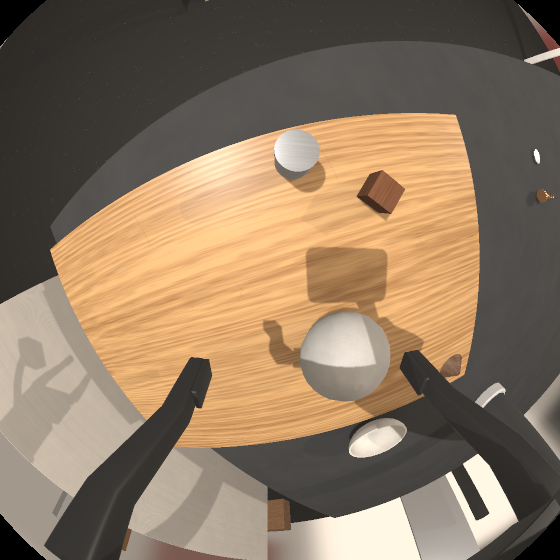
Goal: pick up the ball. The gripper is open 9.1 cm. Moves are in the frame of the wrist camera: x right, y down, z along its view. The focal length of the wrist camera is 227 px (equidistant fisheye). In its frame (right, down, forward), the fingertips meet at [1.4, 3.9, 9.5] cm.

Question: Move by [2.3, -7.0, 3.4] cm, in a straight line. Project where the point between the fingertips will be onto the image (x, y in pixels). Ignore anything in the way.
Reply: [342, 227]

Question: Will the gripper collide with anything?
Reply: No
